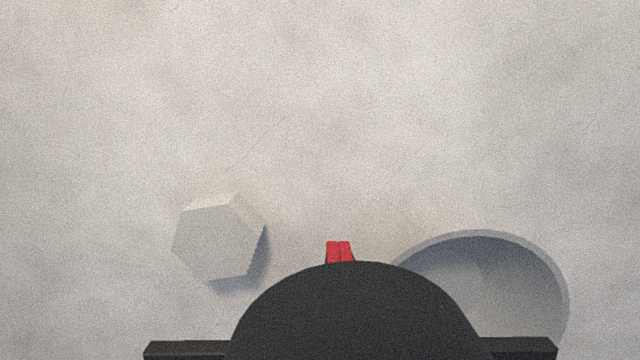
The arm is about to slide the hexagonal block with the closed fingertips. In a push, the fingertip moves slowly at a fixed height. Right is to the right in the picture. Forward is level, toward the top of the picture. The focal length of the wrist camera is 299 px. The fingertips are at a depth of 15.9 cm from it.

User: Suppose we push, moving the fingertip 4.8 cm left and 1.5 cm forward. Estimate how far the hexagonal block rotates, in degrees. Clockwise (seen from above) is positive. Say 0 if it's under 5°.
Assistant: -17

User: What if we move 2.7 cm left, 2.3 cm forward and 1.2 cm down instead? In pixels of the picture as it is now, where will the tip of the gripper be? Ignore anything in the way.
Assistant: (287, 209)

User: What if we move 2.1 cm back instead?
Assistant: (337, 291)

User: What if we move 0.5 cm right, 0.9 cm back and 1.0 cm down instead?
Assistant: (345, 262)
